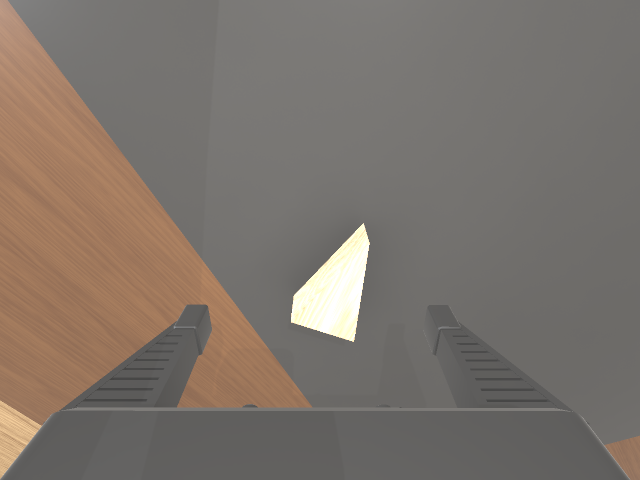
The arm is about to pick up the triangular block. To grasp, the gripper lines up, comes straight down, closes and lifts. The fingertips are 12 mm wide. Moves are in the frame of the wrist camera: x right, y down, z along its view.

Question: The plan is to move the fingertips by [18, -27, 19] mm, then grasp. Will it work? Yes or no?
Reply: Yes

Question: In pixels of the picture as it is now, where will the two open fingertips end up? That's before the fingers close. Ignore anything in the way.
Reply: [259, 255] and [449, 256]

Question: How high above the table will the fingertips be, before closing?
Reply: 20 mm
